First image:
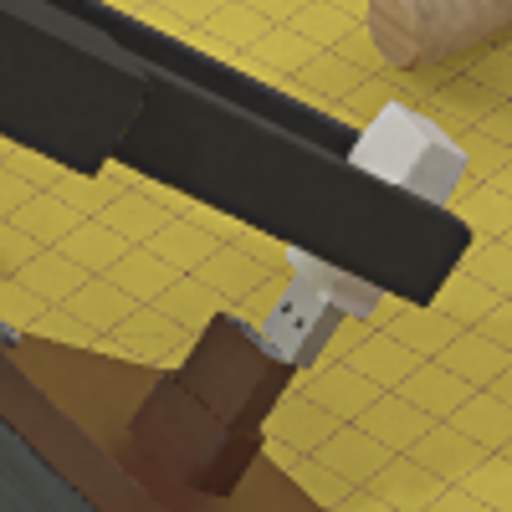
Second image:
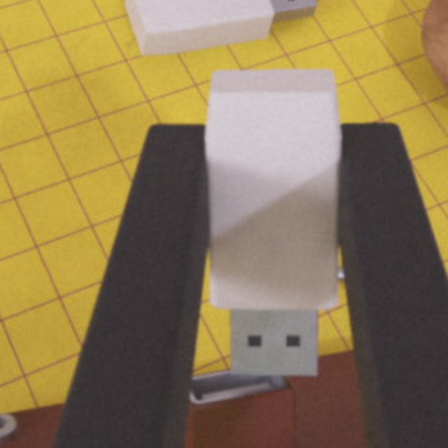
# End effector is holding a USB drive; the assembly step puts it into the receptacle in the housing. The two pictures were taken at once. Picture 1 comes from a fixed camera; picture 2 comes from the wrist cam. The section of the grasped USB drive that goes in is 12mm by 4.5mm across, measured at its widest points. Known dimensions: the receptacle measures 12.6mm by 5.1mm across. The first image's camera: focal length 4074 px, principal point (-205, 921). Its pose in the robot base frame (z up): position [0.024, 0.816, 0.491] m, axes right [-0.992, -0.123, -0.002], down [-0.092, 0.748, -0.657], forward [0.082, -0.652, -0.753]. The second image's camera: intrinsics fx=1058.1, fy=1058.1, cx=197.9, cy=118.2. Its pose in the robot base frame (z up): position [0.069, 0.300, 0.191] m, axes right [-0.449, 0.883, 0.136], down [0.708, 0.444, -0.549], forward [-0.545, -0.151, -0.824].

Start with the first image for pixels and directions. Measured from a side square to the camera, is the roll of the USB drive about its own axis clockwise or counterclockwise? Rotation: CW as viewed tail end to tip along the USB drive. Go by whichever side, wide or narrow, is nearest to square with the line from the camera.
counterclockwise
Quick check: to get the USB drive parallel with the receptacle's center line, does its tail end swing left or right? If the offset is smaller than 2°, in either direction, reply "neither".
neither
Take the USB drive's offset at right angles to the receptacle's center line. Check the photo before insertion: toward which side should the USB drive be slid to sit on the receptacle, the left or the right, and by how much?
The left, 4.6 mm
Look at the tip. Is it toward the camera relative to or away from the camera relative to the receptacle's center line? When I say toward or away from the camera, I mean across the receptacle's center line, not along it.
toward
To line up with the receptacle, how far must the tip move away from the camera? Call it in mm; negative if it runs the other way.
3.5
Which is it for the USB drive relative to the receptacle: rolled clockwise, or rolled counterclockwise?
clockwise
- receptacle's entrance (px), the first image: (258, 338)
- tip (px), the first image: (284, 350)
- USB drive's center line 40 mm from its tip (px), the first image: (421, 142)
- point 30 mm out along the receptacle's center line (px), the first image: (359, 184)
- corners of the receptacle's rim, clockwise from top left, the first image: (225, 315), (244, 320), (290, 362), (272, 357)
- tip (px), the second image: (274, 367)
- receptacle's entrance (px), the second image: (234, 383)
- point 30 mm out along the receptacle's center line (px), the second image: (230, 186)
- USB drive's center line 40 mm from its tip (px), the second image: (272, 98)
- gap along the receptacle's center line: 1.5 mm
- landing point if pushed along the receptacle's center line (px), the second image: (274, 376)
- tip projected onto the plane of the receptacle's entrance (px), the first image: (279, 358)
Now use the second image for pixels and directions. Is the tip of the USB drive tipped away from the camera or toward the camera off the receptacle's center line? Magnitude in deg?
0.0°
